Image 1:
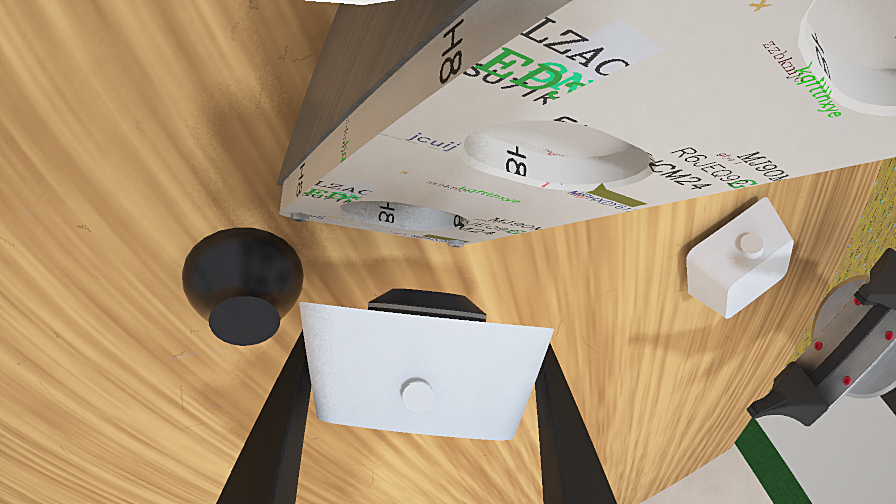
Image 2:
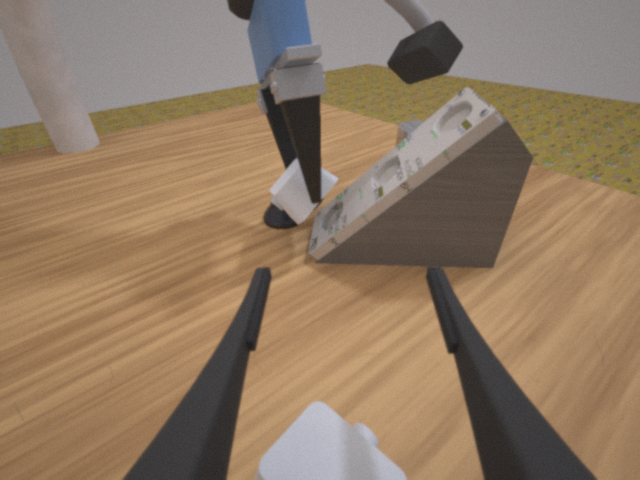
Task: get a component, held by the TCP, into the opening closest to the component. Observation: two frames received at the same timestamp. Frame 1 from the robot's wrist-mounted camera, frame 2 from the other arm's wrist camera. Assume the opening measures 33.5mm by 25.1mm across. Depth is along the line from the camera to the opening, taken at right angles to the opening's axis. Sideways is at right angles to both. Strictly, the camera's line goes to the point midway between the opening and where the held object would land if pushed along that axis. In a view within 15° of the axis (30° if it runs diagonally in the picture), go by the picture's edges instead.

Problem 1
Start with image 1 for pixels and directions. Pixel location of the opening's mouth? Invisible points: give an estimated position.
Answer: (403, 217)

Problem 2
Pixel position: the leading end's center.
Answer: (429, 293)

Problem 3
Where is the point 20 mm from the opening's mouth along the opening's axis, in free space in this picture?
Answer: (397, 294)

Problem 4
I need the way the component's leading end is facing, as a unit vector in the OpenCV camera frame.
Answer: [0.10, -0.98, 0.16]

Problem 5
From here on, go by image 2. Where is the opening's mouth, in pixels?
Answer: (331, 215)

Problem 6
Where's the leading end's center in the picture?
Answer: (317, 203)

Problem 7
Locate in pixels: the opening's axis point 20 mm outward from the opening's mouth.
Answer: (314, 200)

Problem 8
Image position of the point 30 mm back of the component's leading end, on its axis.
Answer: (288, 178)

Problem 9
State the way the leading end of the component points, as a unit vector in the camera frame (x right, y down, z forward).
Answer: [0.72, 0.61, 0.33]

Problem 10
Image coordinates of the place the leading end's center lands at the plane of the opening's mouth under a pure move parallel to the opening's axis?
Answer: (333, 218)

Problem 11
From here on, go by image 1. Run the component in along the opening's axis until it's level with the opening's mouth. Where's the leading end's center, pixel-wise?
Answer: (434, 220)

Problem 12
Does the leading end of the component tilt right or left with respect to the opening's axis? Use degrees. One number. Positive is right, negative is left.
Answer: 2

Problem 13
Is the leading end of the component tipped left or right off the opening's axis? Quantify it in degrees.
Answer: right, 2°

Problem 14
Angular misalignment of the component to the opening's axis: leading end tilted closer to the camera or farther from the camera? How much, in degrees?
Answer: 0°

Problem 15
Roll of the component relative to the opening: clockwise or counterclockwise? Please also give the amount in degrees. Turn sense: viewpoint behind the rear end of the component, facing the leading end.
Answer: counterclockwise, 29°

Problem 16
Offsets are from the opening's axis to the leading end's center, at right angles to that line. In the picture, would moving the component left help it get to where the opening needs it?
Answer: Yes

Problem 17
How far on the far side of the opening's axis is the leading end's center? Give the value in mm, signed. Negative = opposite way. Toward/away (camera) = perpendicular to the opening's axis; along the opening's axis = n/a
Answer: 0.5

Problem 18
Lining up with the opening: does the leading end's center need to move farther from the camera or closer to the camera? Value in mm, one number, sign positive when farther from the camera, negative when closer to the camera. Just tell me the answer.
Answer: -0.5
